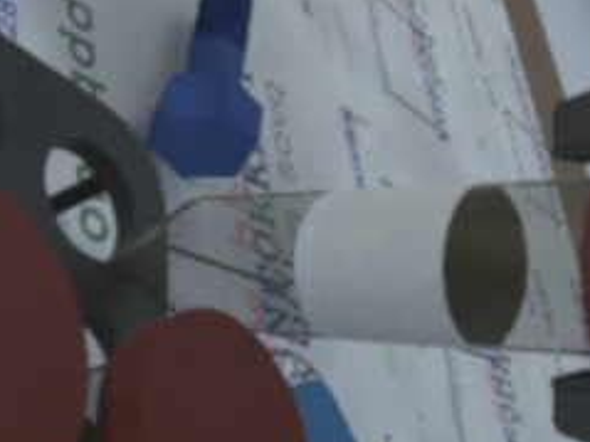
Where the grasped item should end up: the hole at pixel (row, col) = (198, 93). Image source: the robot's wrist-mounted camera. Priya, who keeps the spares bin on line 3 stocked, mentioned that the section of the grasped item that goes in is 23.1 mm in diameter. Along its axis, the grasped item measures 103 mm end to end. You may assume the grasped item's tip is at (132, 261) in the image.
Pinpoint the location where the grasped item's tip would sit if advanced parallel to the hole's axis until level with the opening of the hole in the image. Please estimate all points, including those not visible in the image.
(128, 263)
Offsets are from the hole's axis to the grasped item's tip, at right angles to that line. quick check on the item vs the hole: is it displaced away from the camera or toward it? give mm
away from the camera, 1.5 mm
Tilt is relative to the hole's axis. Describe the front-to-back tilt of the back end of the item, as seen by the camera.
Leaning toward the camera
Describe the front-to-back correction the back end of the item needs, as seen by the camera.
Leaning away from the camera
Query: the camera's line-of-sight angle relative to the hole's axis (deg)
53°
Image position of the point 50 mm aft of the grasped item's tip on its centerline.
(337, 264)
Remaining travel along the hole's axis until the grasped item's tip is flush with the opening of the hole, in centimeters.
0.12 cm
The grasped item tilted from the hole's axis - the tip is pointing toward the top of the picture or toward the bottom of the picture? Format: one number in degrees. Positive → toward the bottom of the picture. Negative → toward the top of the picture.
-14
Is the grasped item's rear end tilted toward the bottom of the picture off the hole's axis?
yes
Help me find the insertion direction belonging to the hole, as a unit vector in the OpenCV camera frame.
[-0.83, 0.32, 0.46]
